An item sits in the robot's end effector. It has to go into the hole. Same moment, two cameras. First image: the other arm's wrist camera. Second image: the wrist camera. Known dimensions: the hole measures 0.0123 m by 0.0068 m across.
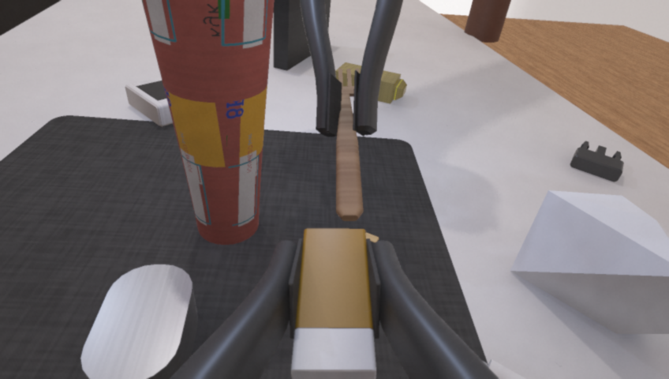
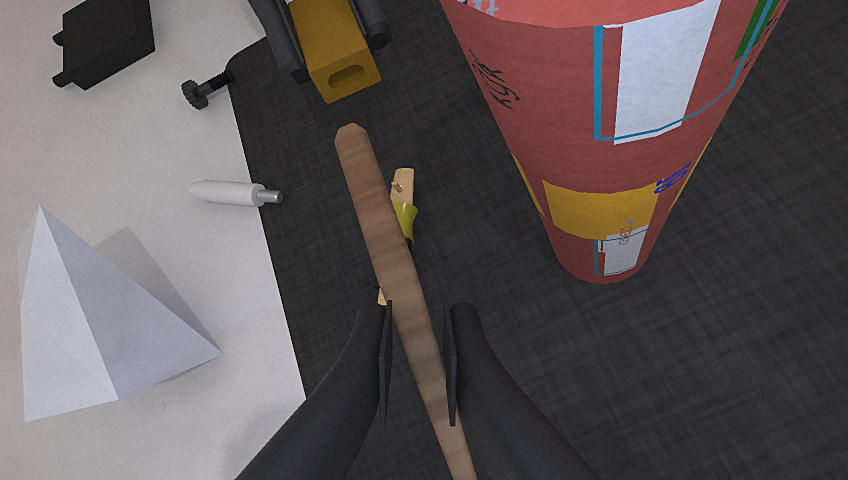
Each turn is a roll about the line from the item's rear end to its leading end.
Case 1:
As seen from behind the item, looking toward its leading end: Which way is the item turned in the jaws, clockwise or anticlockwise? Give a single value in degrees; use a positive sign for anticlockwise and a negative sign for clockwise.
+13.5
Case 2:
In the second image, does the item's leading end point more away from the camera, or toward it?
Away
